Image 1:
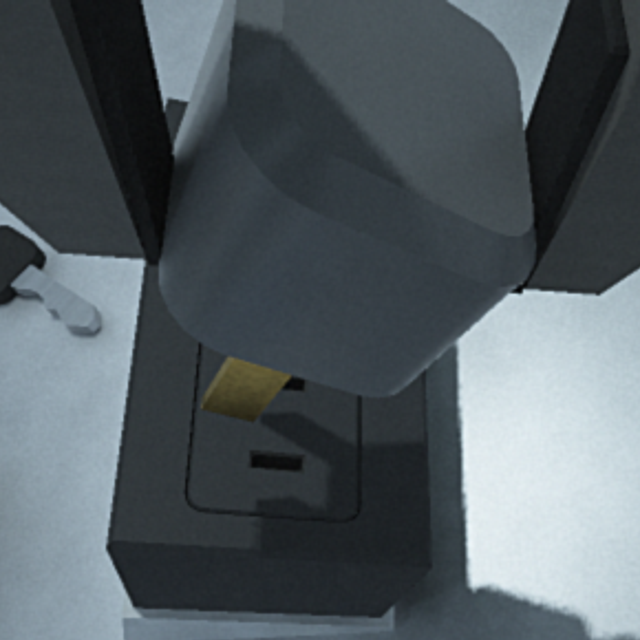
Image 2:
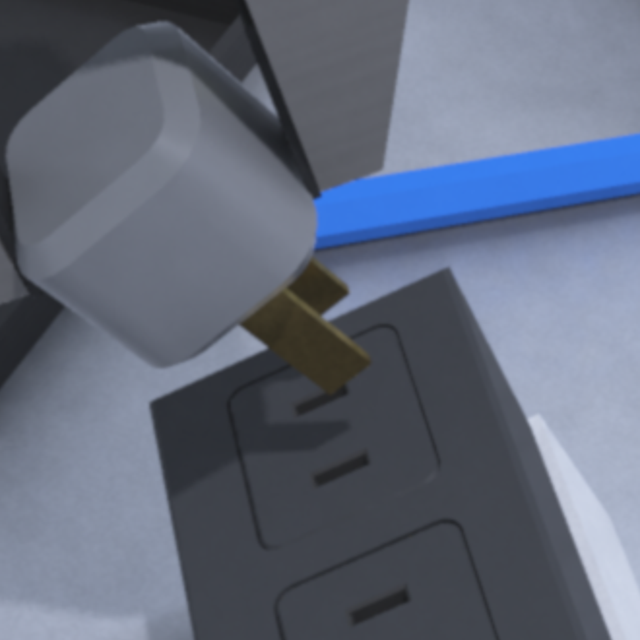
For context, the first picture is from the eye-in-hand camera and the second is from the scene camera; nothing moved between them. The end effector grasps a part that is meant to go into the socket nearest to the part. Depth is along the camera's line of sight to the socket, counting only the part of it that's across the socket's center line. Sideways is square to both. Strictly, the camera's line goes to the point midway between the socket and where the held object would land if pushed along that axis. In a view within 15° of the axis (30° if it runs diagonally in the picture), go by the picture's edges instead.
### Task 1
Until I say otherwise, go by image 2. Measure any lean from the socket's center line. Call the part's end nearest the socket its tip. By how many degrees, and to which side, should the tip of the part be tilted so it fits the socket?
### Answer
17° to the left
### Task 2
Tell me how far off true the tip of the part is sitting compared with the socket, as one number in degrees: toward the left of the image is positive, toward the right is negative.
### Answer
-17°
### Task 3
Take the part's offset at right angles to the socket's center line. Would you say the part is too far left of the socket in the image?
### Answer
No
